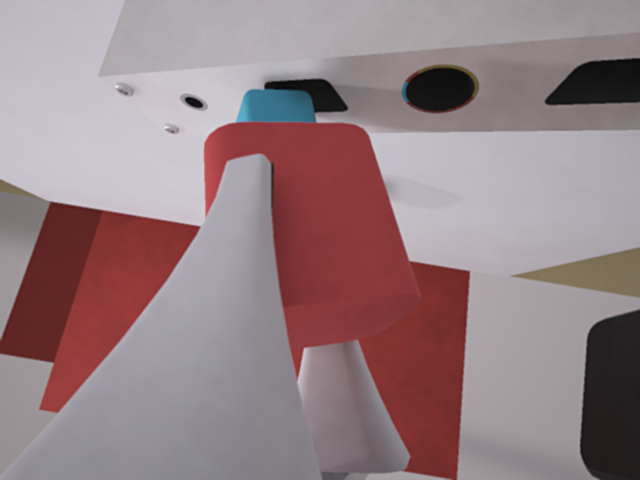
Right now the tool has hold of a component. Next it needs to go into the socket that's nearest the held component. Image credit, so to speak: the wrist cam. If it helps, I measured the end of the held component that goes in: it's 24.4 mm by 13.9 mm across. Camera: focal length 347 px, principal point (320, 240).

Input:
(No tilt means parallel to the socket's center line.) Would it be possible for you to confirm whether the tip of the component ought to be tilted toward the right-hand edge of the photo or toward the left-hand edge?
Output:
It ought to be tilted toward the right-hand edge.

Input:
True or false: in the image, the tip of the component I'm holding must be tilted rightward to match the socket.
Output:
True

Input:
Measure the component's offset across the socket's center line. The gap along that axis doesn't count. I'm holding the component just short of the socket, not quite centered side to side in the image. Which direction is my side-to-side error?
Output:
Leftward.

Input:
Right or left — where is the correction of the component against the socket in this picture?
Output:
Right

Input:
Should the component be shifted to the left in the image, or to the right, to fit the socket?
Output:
It should be shifted to the right.

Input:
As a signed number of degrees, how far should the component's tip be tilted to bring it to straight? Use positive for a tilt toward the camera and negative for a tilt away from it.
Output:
+18.2°

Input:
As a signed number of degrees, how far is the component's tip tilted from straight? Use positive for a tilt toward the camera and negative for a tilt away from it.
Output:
-18.2°

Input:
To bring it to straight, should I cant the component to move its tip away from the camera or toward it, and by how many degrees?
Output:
Tip toward the camera, 18.2°

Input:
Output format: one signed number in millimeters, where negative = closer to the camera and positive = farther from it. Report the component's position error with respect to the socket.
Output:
3

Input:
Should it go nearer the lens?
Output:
Yes

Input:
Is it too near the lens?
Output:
No

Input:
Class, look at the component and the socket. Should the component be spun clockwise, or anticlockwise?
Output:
anticlockwise
